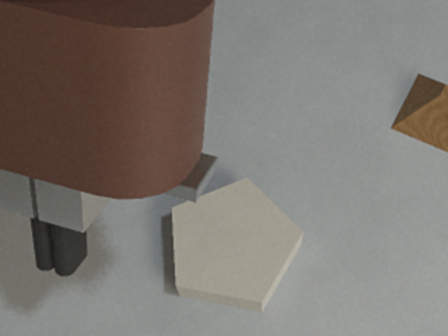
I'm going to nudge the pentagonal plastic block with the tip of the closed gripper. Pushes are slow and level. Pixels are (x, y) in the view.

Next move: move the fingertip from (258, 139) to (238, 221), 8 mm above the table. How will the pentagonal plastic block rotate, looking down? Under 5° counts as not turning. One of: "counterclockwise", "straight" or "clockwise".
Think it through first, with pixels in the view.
In the view, it goes mostly down.
The center of mass is at (232, 245).
The push's line passes through the center of mass.
Pushing down, through the center of mass, slides it with almost no turn.
Answer: straight
